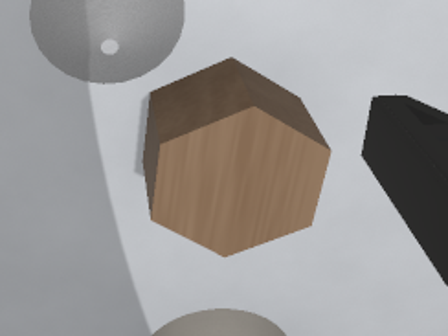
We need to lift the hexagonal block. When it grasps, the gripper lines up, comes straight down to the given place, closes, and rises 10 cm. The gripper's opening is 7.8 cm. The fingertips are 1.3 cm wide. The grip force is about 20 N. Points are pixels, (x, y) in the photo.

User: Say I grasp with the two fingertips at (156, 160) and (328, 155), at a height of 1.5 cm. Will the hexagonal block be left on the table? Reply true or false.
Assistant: true
